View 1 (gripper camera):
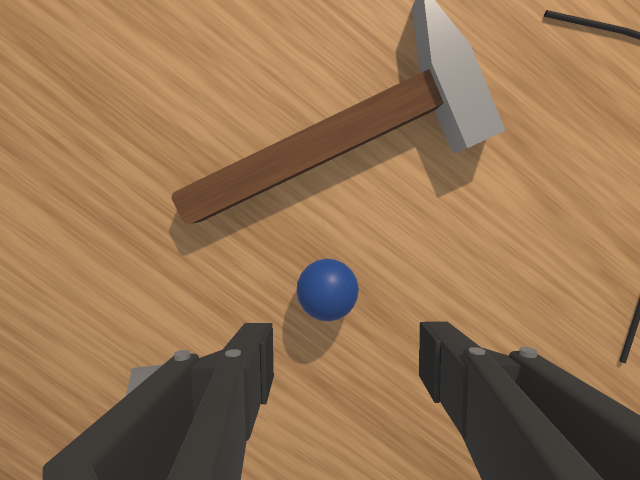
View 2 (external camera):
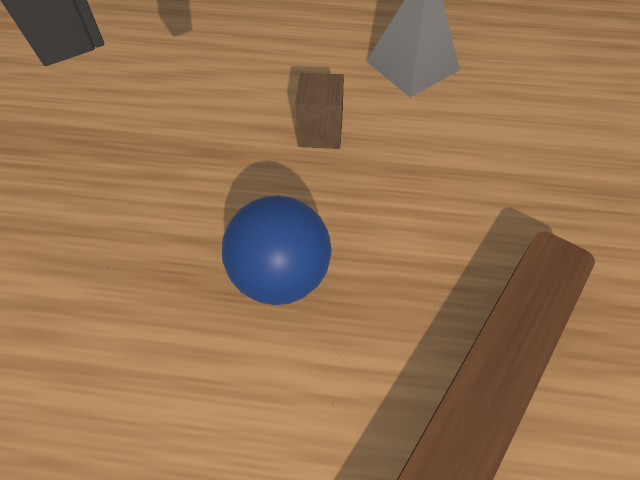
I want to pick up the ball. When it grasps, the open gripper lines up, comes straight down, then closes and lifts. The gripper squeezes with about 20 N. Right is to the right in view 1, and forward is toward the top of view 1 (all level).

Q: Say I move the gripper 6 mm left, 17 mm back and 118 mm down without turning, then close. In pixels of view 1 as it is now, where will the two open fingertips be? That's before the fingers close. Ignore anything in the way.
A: (286, 307) and (366, 306)

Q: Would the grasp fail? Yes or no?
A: No

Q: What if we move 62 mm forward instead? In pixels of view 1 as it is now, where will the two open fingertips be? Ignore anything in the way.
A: (271, 193) and (423, 192)

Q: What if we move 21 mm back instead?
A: (274, 399) and (417, 398)

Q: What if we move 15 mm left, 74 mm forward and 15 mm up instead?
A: (220, 155) and (391, 154)

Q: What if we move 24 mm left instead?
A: (214, 349) and (359, 348)
